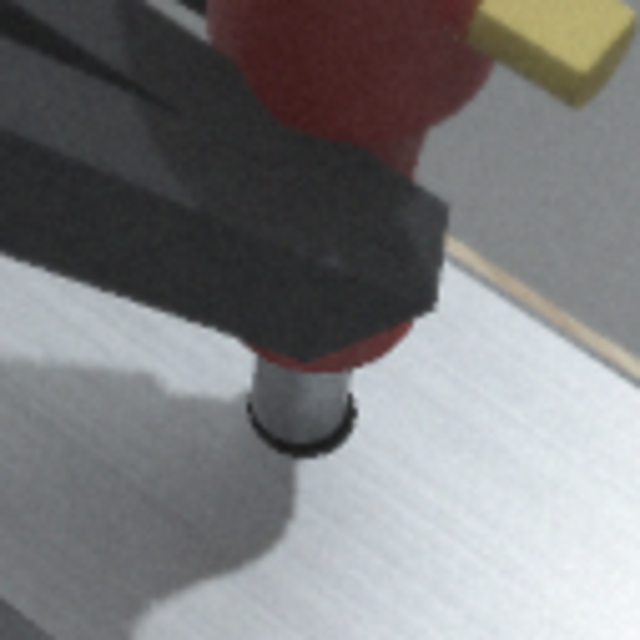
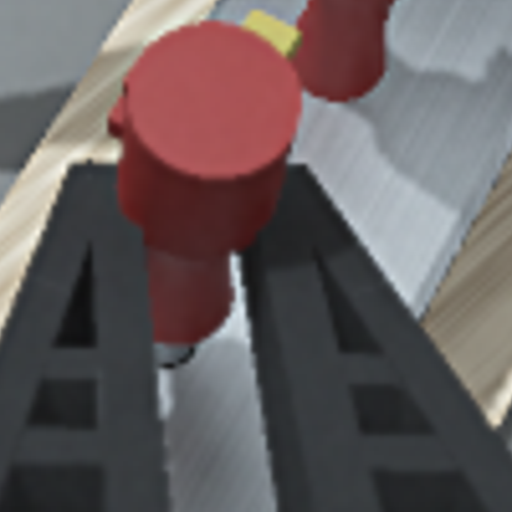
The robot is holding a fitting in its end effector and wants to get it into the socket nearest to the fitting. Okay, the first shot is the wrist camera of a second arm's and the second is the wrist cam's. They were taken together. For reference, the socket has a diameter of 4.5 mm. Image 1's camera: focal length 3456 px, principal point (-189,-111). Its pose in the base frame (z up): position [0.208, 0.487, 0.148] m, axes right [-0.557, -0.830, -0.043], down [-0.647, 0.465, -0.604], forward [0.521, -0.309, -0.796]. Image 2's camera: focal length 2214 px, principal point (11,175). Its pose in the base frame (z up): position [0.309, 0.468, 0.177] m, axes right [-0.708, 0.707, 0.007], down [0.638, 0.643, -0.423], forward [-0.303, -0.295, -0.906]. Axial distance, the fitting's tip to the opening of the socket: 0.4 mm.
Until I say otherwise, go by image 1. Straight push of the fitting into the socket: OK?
Yes. It's lined up and straight, so slide it straight in.
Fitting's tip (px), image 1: (298,402)
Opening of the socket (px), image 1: (302,410)
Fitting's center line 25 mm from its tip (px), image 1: (346,64)
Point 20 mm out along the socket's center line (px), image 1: (340,149)
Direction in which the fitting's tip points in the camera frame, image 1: [0.04, 0.60, 0.80]
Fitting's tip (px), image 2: (166,340)
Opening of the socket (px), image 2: (167,339)
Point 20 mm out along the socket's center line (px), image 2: (188,234)
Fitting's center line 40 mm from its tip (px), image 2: (213,100)
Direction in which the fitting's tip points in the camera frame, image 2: [-0.01, 0.42, 0.91]
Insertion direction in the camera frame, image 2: [-0.01, 0.42, 0.91]
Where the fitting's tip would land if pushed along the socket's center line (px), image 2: (166,342)
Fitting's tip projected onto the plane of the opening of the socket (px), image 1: (297,406)
